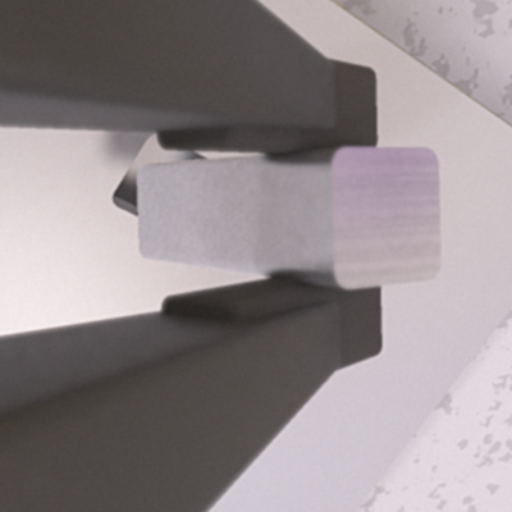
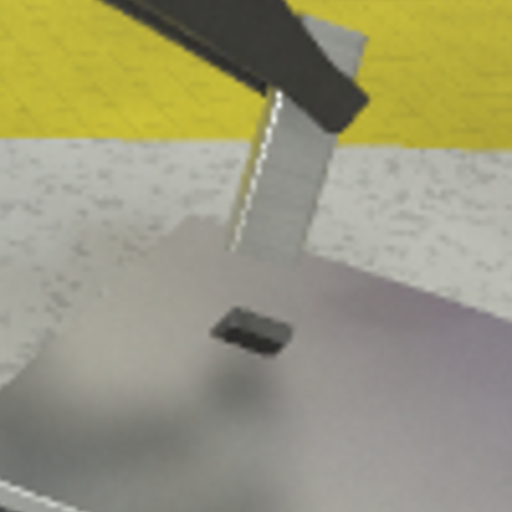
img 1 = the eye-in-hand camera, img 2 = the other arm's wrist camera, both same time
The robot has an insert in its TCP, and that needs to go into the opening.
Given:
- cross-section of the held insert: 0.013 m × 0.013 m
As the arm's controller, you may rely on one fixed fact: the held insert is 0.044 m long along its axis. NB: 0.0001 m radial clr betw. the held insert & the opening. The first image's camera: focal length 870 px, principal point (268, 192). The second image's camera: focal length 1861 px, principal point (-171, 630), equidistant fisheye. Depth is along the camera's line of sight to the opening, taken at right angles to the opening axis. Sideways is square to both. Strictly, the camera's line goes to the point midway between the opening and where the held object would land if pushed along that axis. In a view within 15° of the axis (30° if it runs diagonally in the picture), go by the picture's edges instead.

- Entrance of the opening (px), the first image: (167, 185)
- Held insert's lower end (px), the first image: (181, 210)
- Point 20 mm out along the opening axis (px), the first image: (198, 245)
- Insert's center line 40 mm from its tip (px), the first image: (361, 215)
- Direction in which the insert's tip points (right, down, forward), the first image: [-0.53, 0.01, 0.85]
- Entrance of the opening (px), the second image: (253, 331)
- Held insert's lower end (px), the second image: (257, 259)
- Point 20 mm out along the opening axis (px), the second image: (269, 235)
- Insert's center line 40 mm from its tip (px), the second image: (322, 47)
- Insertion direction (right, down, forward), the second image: [-0.02, 0.76, 0.65]
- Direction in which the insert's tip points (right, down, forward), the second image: [-0.27, 0.92, 0.28]
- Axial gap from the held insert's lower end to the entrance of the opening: 13.9 mm
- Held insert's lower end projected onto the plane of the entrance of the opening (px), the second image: (247, 325)
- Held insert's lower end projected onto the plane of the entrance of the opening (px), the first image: (161, 171)
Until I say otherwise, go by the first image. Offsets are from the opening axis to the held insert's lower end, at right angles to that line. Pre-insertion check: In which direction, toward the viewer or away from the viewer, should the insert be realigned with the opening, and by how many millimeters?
Away from the viewer, 2.5 mm
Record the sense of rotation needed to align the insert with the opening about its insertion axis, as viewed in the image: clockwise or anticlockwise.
clockwise
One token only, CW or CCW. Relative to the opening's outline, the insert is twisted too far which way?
CCW
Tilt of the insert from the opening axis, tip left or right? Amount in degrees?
Left, 22.7 degrees
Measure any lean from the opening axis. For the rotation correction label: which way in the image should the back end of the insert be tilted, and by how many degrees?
Left, 22.7°
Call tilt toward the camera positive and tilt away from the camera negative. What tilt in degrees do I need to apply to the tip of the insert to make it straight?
+15.5°
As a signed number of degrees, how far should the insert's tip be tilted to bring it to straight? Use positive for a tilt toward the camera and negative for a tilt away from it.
+15.5°
